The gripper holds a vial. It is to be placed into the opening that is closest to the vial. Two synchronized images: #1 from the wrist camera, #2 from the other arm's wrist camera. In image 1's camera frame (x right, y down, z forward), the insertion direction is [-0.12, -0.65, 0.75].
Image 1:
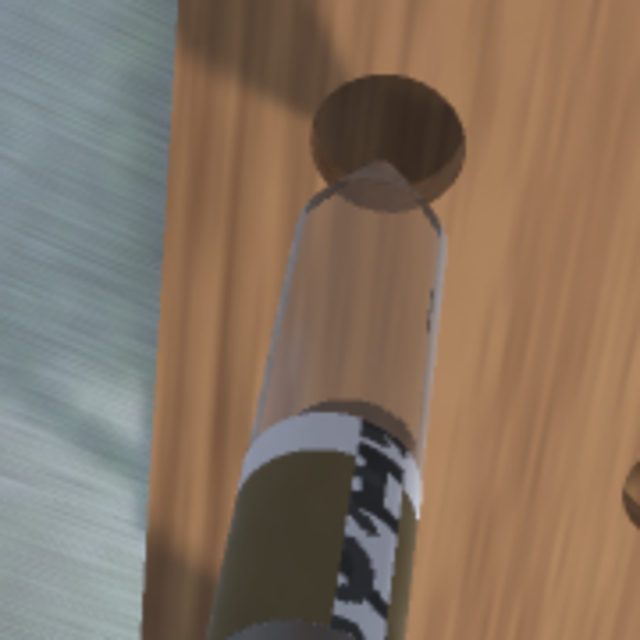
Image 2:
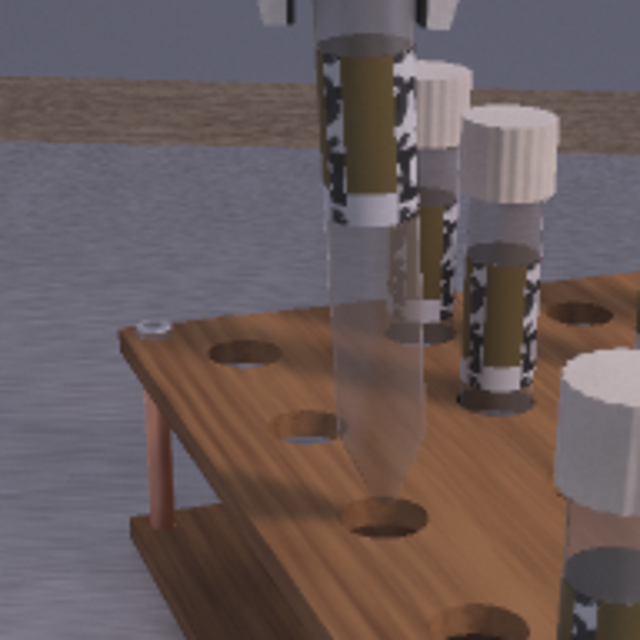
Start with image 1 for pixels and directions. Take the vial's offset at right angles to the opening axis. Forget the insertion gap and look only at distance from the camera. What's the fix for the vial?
Move it toward the camera.
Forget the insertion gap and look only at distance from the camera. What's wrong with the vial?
Too far from the camera.
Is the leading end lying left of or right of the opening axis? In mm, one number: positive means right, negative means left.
-0.5
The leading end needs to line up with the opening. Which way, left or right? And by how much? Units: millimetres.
0.5 mm right
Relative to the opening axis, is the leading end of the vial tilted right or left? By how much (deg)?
4 degrees right
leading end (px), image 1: [381, 177]
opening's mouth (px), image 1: [388, 144]
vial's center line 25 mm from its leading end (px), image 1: [356, 331]
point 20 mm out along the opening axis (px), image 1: [385, 261]
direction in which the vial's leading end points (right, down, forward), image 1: [-0.05, -0.65, 0.76]
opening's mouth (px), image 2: [383, 517]
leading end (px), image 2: [384, 499]
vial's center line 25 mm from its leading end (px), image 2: [377, 347]
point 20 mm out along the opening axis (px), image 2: [385, 396]
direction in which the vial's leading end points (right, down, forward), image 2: [0.00, 0.88, 0.48]
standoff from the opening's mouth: 3.7 mm
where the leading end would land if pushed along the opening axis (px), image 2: [384, 521]
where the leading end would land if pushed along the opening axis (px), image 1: [382, 157]
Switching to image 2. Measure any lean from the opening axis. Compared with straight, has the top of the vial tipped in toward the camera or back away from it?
It has tipped 2 degrees in toward the camera.
